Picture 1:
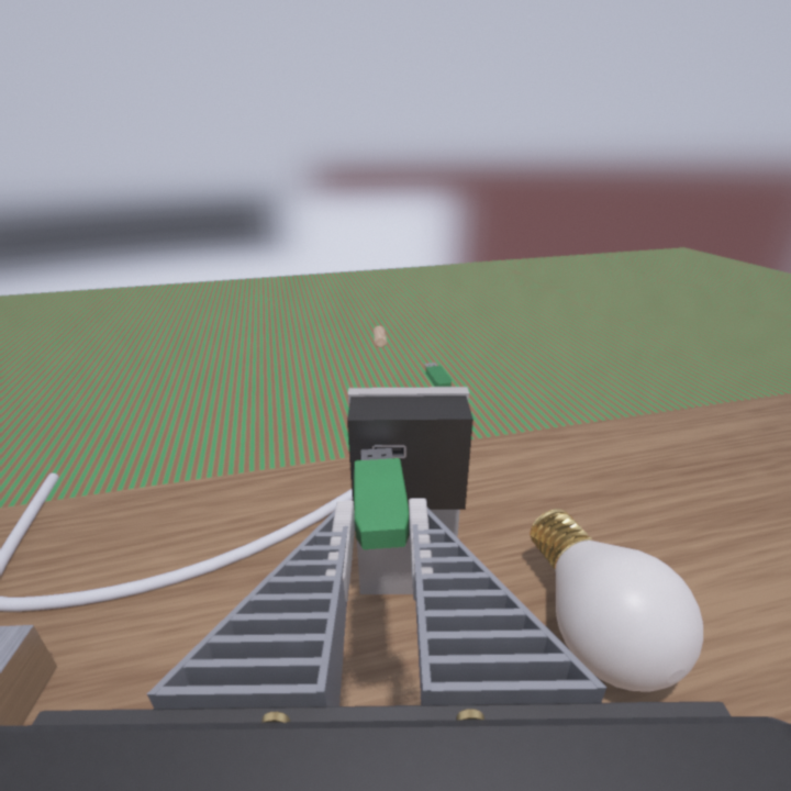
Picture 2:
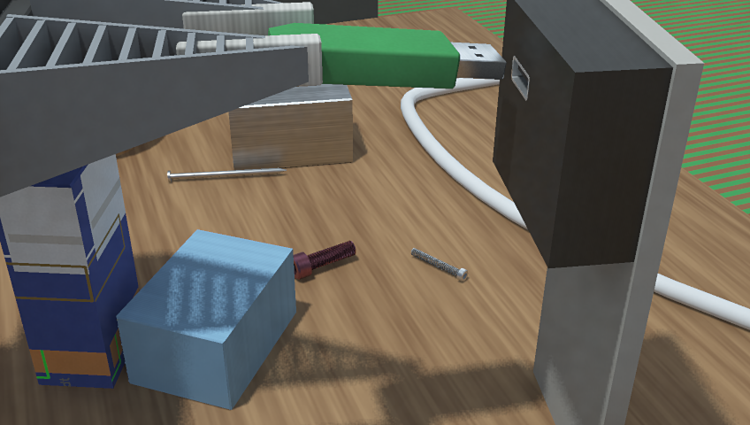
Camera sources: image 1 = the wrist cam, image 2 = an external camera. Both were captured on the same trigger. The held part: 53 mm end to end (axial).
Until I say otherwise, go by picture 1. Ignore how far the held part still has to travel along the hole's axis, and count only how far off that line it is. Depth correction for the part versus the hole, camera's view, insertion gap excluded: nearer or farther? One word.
farther

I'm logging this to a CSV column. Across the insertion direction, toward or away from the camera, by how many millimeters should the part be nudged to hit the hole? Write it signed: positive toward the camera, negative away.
-2.0

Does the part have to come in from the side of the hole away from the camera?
No

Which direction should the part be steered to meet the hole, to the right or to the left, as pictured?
It should be steered to the right.

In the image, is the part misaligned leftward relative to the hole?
Yes

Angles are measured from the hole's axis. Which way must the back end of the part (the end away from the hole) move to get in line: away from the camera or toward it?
Away from the camera

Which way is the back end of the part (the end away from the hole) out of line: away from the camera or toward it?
Toward it

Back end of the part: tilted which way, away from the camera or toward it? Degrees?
Toward the camera, 7°

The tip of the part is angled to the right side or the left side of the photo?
It is angled to the left side.

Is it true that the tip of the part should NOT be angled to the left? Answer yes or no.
yes
